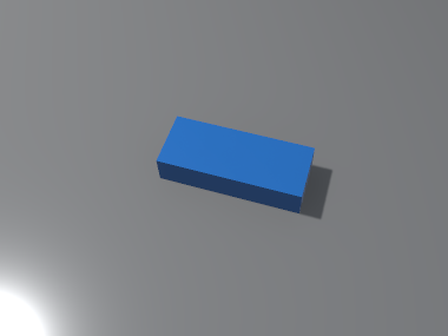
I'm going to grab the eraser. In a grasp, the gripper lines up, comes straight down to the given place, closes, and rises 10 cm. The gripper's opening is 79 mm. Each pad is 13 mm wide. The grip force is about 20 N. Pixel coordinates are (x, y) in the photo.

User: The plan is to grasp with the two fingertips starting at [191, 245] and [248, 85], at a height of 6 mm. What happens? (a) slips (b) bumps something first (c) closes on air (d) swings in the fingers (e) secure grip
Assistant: e
